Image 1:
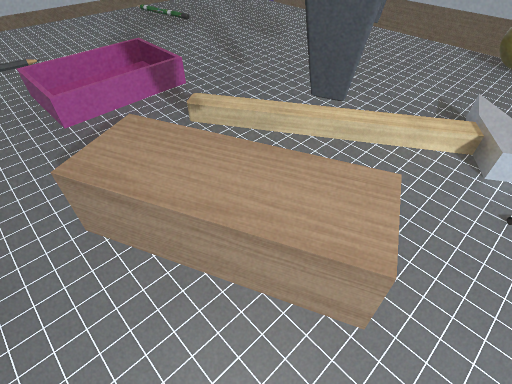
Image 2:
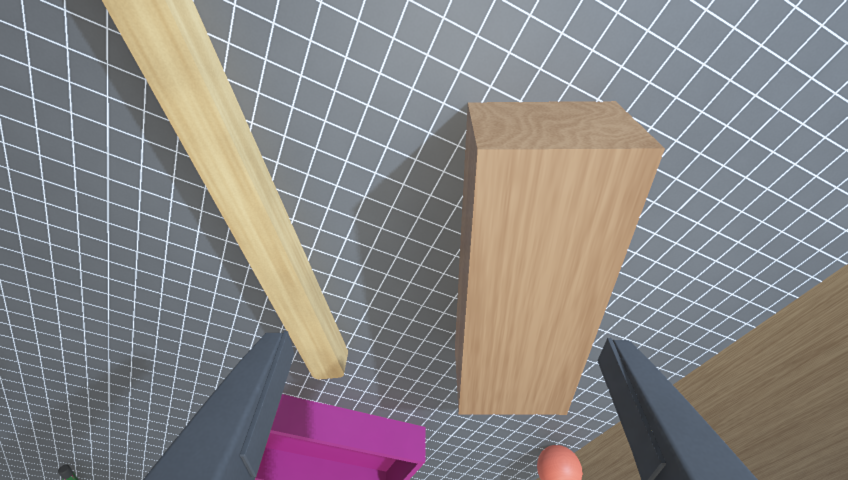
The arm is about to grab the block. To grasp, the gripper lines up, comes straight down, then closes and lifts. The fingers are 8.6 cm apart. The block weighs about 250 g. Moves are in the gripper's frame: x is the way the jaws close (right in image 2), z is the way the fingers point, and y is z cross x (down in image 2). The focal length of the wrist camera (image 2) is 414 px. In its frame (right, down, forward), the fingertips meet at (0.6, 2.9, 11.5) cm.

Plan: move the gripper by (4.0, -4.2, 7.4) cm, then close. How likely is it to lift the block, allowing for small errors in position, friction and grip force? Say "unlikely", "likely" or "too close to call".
too close to call
